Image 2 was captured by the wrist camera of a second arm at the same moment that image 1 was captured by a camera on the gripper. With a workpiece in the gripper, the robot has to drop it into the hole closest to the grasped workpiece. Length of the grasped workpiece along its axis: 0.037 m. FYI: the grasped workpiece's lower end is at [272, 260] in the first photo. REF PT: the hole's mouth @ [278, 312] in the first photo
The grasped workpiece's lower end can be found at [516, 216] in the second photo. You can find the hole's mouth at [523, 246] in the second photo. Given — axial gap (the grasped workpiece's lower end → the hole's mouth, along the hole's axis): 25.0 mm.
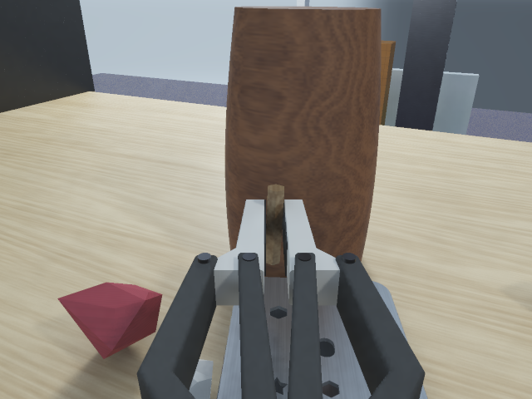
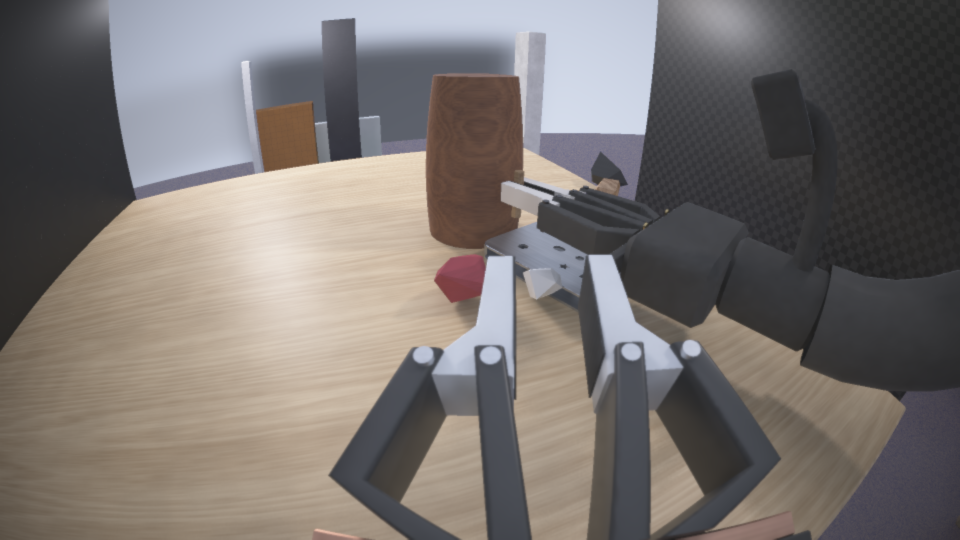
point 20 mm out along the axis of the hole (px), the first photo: [279, 277]
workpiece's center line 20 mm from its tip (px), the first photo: [274, 222]
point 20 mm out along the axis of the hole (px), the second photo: [525, 223]
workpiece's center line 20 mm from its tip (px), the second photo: [518, 192]
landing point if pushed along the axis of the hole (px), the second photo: [514, 244]
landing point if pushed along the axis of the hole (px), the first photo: [271, 302]

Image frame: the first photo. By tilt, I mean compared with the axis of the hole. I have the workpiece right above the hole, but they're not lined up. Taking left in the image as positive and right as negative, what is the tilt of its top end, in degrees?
-2°

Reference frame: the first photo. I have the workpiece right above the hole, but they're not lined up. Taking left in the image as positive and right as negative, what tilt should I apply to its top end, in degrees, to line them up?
2°

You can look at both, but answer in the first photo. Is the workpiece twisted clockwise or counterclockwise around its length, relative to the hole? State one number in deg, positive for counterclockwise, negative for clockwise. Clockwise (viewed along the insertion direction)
+2

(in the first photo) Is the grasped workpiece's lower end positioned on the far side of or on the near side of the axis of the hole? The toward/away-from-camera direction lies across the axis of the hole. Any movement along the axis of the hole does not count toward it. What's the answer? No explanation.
far side

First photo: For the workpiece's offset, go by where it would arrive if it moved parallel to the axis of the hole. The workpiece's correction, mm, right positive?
4 mm
